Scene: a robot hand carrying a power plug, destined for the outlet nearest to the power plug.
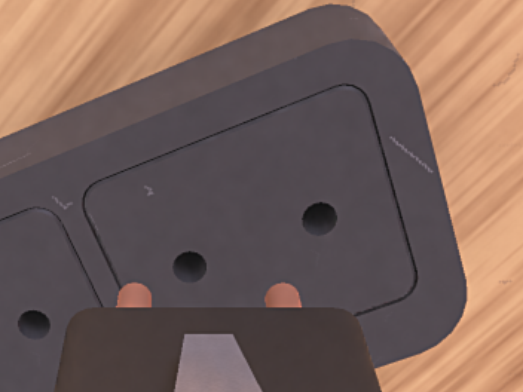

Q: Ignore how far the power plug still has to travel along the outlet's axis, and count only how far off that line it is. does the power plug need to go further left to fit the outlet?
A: no
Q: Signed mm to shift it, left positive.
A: -6.7 mm
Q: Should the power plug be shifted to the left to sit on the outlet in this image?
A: No
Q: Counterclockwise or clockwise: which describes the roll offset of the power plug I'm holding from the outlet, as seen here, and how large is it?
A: Clockwise, 21.8°.
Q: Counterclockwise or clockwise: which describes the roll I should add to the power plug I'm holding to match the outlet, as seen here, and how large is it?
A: Counterclockwise, 21.8°.
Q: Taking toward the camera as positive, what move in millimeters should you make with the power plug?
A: 1.2 mm
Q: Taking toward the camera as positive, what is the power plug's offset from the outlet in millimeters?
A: -1.2 mm
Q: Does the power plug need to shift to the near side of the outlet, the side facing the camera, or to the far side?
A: near
